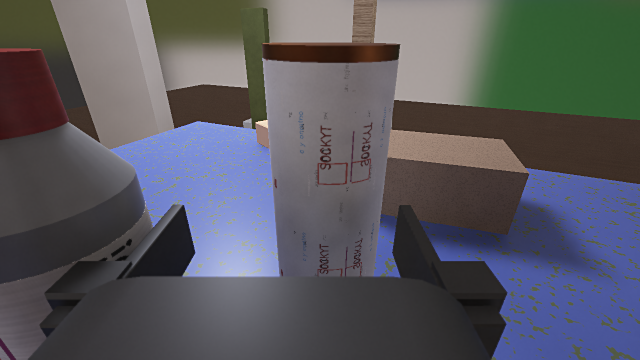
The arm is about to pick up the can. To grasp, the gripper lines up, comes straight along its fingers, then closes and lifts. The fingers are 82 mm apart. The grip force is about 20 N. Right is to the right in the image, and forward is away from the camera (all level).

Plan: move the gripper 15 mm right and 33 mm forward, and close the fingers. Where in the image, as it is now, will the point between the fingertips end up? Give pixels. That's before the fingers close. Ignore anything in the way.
(328, 191)

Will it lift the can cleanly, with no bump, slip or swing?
Yes.
